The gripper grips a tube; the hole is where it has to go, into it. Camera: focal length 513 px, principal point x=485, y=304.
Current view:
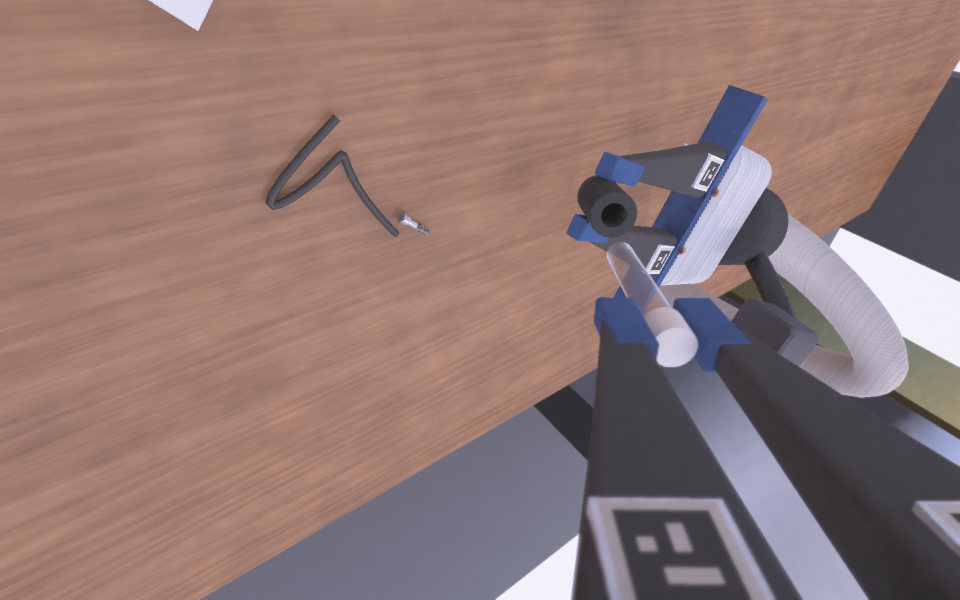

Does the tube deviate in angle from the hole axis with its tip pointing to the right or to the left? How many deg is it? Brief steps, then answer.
Tip at x=619, y=253
50 mm back along its center line: x=661, y=325
If it were straight, that would be at x=665, y=321
The difference has a component of 3.6 px to the left
At about 4.08 px/mm, that's 3.6 / 4.08 = 0.9 mm
Its tail end leans asin(0.9 / 50) = 1° that way, so its tip points to the right
So: 1 degree right
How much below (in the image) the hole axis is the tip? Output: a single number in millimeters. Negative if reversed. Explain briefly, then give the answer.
Tip at x=619, y=253, hole at x=613, y=215
Gap along the axis ≈ 28.2 mm
Pushed straight in, it lands at x=602, y=228
Its miss has a component of 13.2 px toward the bottom of the picture
Scale that way ≈ 2.57 px/mm
Offset = 13.2 / 2.57 = 5.1 mm
So: 5.1
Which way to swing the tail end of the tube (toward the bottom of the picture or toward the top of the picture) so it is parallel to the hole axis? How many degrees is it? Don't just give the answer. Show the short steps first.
Tip at x=619, y=253
50 mm back along its center line: x=661, y=325
If it were straight, that would be at x=665, y=321
The difference has a component of 3.2 px toward the bottom of the picture
At about 3.67 px/mm, that's 3.2 / 3.67 = 0.9 mm
Its tail end leans asin(0.9 / 50) = 1° that way, so its tip points toward the top of the picture
So: 1 degree up
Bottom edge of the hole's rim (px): x=612, y=227
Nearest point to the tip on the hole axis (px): x=632, y=238
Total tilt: 1 degree
